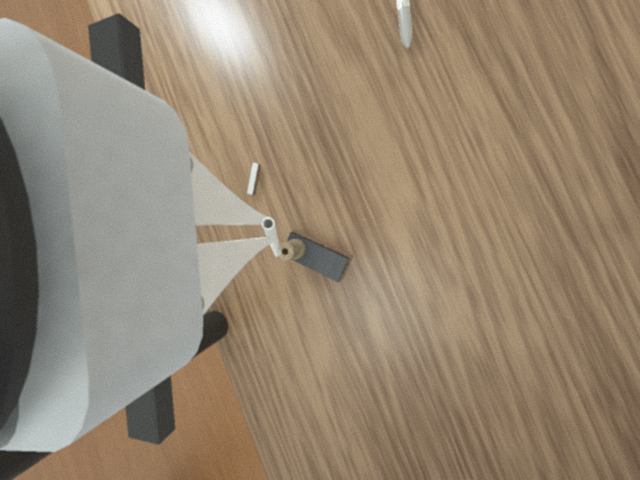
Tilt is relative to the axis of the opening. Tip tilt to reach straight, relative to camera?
27° toward the camera.
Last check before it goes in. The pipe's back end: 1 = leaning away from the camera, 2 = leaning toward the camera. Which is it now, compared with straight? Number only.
2
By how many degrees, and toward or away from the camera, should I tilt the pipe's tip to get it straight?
27 degrees, toward the camera.
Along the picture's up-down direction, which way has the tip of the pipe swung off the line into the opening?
Downward
